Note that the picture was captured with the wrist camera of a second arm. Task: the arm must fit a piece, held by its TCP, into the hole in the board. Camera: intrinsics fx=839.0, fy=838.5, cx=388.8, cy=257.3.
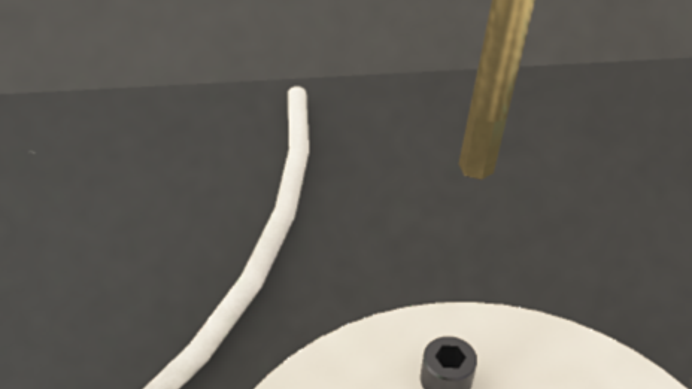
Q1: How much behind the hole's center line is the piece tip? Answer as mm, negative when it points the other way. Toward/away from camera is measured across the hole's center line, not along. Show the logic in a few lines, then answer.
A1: Tip at [475, 170], hole at [450, 356]
Gap along the axis ≈ 43.8 mm
Pushed straight in, it lands at [444, 346]
Its miss has a component of 8.7 px away from the viewer
Scale that way ≈ 4.42 px/mm
Offset = 8.7 / 4.42 = 2.0 mm
Answer: 2.0

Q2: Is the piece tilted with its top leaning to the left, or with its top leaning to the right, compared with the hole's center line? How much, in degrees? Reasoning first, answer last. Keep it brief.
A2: Tip at [475, 170]
20 mm back along its center line: [503, 45]
If it were straight, that would be at [496, 54]
The difference has a component of 5.1 px to the right
At about 7.8 px/mm, that's 5.1 / 7.8 = 0.7 mm
Its top leans asin(0.7 / 20) = 2° that way, so its tip points to the left
Answer: right, 2 degrees

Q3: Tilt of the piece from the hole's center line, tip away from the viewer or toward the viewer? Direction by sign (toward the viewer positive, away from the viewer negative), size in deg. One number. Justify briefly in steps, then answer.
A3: If it were straight, the piece would be seen about 49° from end-on
It's seen about 56° from end-on
Its top leans 56 - 49 = 7° away from the viewer, so its tip points toward the viewer
Answer: 7

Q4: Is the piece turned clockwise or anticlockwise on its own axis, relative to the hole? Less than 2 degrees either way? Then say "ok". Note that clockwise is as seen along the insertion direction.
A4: clockwise

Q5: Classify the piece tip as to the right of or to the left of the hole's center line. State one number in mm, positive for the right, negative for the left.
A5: -1.5

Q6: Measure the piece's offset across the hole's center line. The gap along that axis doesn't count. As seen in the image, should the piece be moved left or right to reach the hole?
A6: Right

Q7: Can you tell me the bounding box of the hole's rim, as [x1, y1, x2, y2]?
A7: [435, 345, 465, 368]

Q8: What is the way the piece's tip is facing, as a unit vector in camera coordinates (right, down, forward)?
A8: [-0.11, 0.74, 0.66]

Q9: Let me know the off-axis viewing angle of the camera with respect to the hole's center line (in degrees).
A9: 36 degrees
